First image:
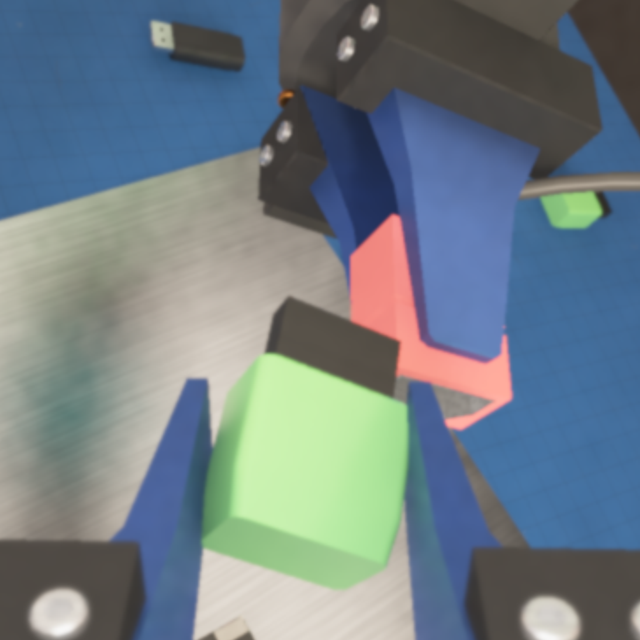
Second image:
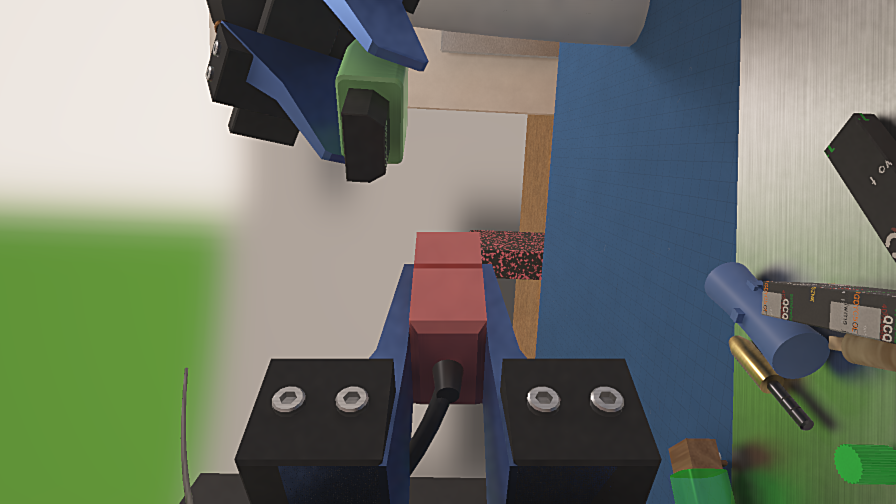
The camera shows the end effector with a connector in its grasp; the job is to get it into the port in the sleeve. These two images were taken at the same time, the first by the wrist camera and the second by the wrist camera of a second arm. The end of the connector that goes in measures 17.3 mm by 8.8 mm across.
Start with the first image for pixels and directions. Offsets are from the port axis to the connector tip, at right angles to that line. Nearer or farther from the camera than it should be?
nearer

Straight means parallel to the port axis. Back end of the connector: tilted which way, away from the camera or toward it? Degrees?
Toward the camera, 4°

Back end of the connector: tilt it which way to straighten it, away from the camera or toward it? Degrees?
Away from the camera, 4°

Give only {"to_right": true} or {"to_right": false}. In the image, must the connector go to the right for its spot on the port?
{"to_right": true}

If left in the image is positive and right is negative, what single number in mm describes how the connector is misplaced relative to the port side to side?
+14.8 mm

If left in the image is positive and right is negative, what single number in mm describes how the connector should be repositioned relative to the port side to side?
-14.8 mm

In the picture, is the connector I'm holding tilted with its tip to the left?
No

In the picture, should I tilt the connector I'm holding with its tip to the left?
Yes

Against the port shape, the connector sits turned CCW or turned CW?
CCW

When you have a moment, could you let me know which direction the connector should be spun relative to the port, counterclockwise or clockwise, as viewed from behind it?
Clockwise

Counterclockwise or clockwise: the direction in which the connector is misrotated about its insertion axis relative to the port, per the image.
counterclockwise
